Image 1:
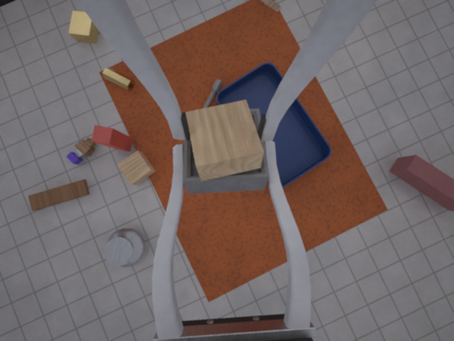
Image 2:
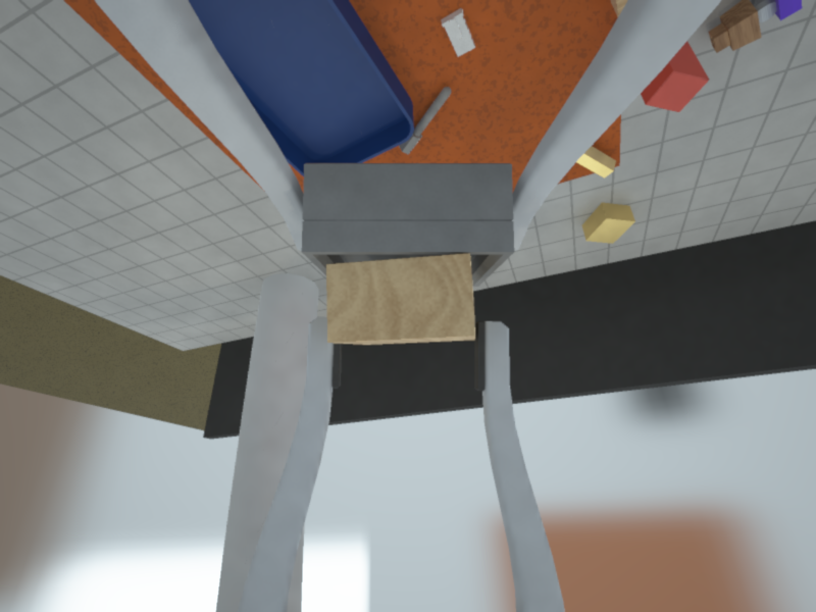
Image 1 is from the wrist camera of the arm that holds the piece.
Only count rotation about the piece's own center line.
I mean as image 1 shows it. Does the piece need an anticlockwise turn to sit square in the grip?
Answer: no

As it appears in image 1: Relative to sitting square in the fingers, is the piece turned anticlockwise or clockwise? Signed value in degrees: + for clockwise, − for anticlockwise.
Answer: -13.4
